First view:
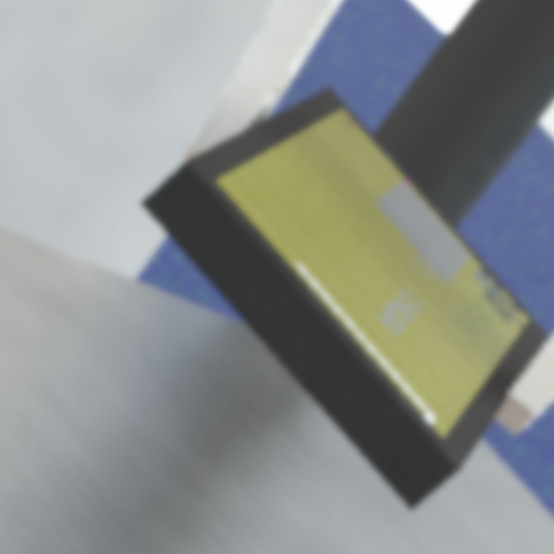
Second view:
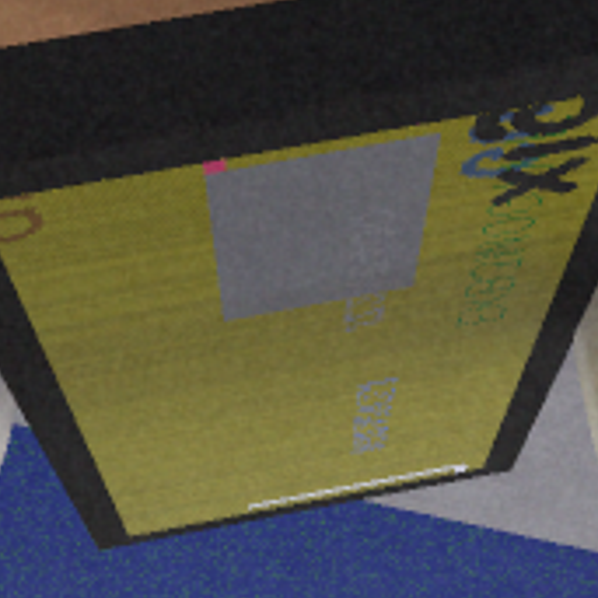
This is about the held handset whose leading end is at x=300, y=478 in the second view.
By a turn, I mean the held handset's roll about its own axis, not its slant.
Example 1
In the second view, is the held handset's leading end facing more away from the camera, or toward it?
Away
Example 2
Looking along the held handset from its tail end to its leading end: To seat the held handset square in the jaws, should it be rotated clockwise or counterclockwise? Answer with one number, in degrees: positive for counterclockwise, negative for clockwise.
-11
